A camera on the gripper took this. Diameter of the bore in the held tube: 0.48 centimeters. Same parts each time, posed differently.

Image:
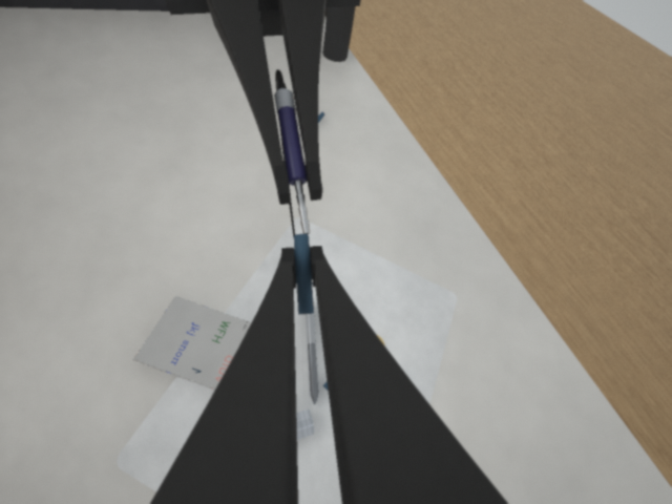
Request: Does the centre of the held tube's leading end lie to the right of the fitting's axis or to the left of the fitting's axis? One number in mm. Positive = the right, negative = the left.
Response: -3
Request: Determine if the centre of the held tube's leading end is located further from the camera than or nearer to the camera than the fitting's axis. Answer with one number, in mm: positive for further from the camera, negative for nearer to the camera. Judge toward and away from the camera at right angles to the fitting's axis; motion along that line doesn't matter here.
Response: 0
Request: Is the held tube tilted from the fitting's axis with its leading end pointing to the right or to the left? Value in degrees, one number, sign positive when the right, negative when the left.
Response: 5
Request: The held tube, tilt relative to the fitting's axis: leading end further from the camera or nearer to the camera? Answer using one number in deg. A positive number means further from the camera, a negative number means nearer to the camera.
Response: -1
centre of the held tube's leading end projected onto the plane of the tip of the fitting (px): (301, 234)

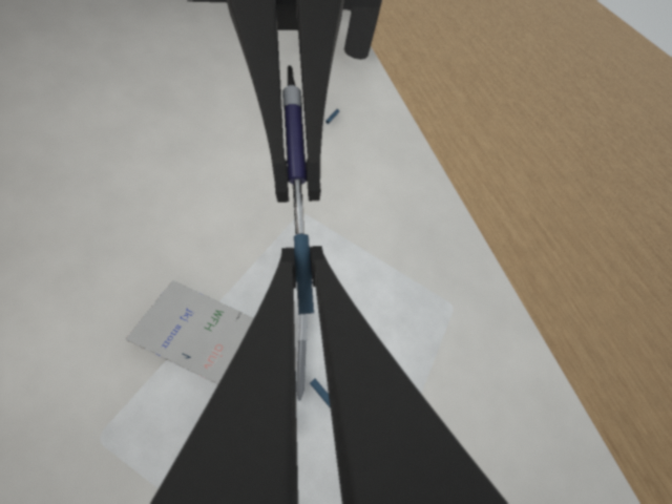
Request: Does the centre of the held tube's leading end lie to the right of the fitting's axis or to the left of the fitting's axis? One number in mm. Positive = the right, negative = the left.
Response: 0
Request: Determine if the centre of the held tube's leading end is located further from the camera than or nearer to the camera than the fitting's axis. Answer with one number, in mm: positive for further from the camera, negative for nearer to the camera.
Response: 0
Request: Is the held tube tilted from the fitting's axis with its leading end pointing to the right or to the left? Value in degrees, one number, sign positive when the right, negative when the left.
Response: 0
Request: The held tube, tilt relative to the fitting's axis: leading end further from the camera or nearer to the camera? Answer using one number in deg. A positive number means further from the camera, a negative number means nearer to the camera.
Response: 0
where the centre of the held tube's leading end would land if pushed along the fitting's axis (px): (301, 234)

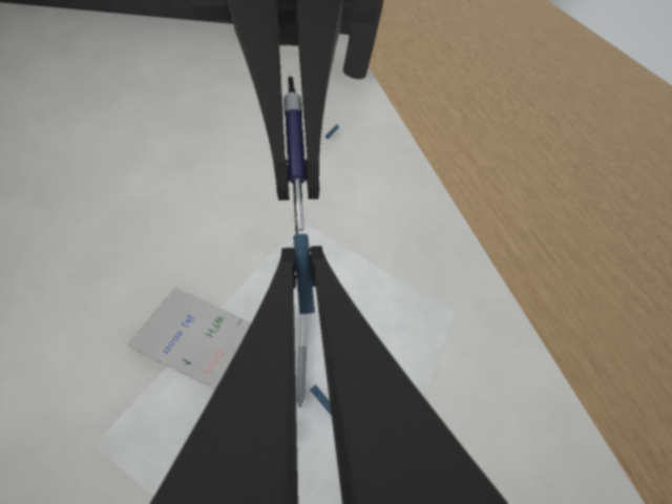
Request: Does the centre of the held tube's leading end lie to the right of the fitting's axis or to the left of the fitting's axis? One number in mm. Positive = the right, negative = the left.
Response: 0
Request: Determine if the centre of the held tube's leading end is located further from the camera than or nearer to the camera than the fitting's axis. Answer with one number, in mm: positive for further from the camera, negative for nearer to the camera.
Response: -4
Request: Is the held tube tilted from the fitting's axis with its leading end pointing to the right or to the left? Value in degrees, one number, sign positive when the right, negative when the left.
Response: -1
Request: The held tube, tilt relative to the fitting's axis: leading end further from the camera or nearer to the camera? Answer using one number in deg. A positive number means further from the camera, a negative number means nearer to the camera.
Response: -1
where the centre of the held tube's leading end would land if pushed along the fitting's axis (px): (300, 226)

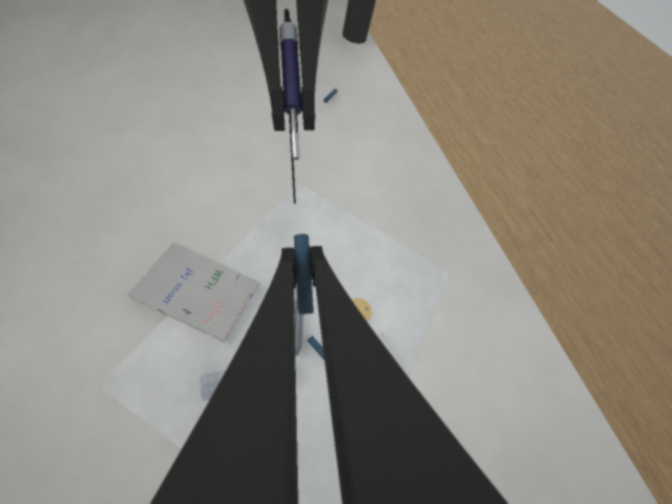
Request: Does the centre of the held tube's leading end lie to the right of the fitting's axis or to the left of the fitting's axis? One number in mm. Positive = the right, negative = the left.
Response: 0
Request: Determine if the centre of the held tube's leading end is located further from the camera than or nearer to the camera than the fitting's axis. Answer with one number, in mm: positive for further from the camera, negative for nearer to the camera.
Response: 0
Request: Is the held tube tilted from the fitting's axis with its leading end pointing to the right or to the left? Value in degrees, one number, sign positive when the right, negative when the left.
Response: 0
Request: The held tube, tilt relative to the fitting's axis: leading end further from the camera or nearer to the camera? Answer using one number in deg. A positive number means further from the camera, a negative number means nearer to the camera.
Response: 0
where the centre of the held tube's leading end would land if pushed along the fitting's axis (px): (296, 158)

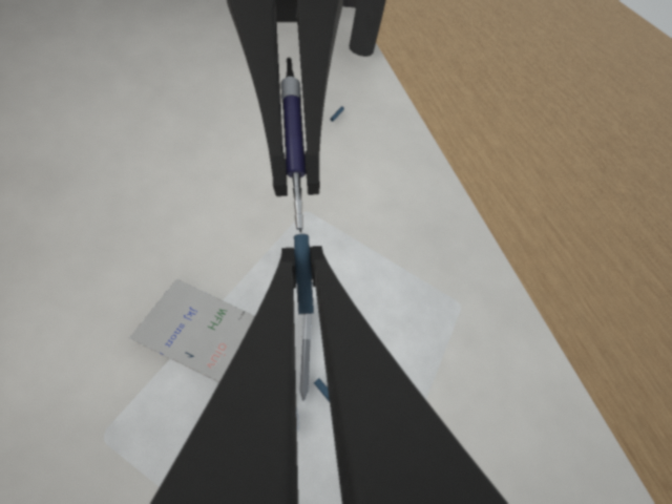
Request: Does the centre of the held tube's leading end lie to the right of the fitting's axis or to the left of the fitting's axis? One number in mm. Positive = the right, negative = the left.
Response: 0
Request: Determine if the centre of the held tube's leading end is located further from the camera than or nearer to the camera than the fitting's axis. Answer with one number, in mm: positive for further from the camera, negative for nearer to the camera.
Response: 5
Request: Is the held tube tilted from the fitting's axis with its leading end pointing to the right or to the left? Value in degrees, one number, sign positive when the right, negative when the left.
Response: 0
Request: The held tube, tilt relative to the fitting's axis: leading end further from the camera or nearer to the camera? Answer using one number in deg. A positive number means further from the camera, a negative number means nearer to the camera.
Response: 0
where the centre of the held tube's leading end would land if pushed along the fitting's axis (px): (300, 231)
